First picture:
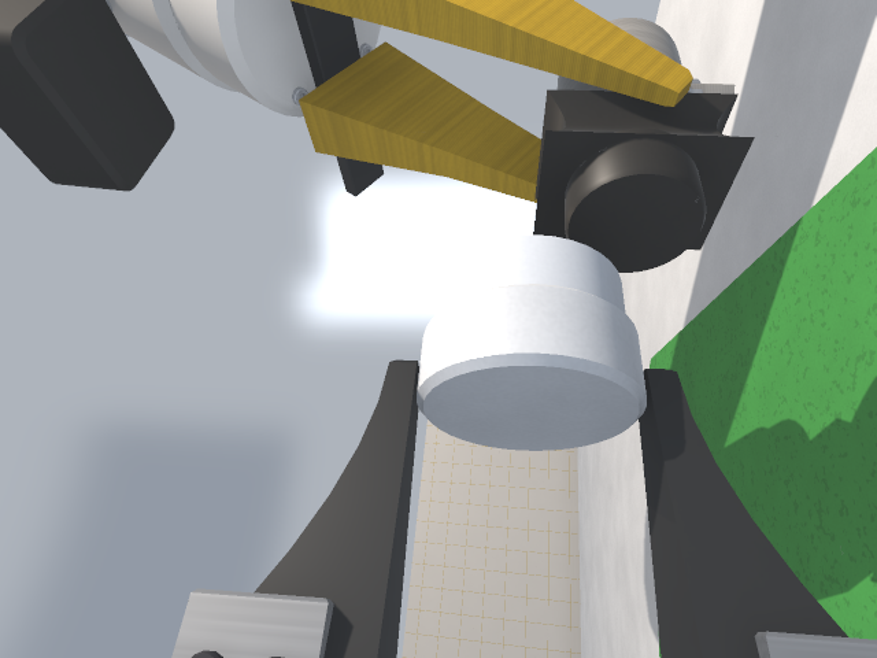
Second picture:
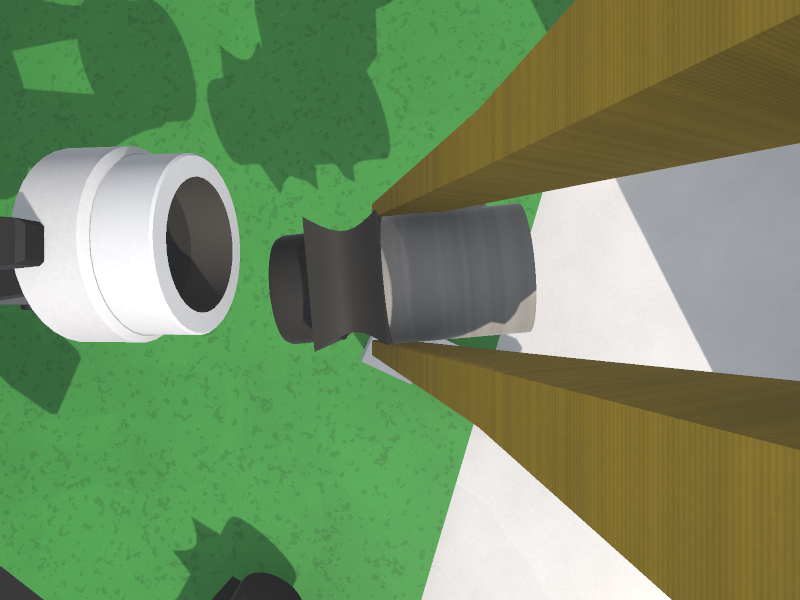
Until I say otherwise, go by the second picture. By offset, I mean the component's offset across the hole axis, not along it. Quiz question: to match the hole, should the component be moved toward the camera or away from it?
Toward it

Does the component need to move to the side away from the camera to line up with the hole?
No

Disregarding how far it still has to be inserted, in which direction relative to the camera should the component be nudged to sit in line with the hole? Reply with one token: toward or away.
toward

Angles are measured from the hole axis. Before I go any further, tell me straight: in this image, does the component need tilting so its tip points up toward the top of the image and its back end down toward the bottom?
Yes

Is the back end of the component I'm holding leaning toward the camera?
No.

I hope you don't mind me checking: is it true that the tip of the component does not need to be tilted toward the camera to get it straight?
Yes

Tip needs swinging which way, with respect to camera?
Away from the camera.

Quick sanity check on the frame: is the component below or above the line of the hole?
Below
